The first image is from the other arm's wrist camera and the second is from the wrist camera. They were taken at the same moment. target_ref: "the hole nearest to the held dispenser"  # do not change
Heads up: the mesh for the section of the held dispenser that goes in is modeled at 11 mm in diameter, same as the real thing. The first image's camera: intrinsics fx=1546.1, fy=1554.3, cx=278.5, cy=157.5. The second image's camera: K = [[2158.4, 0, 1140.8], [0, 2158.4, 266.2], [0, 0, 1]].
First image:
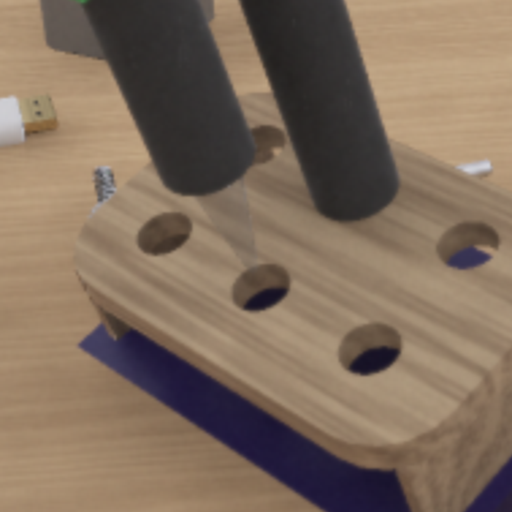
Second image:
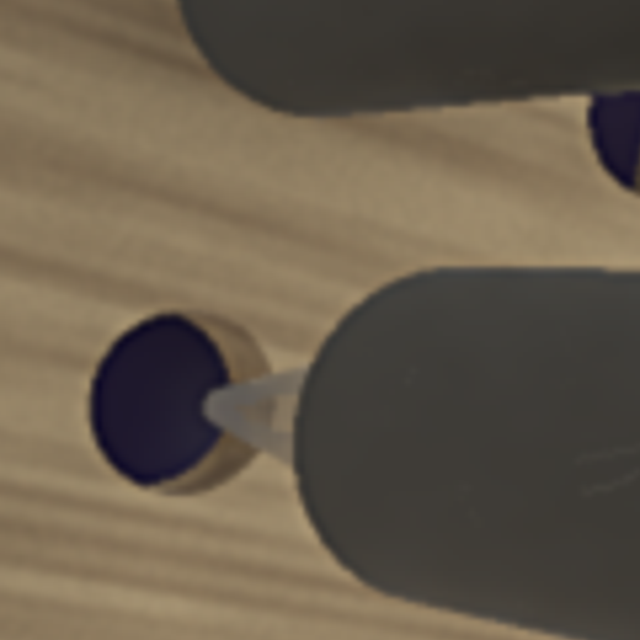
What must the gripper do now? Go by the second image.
It's lined up and straight, so slide it straight in.

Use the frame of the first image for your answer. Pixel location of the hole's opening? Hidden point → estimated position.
(260,287)

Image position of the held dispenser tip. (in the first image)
(253,268)

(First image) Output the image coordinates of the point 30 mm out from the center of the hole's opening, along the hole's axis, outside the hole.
(213,174)

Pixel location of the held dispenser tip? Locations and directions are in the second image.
(222,406)

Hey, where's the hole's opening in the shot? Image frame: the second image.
(185,402)

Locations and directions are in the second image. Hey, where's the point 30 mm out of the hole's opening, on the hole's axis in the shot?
(420,430)

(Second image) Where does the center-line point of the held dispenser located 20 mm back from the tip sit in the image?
(379,425)

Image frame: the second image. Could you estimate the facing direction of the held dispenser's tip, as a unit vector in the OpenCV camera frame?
[-0.72, -0.01, 0.69]

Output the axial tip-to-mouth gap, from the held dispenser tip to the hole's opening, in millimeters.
5

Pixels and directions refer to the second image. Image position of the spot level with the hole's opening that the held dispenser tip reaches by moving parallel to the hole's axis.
(186,402)

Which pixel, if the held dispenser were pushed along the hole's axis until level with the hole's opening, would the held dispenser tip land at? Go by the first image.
(261,287)
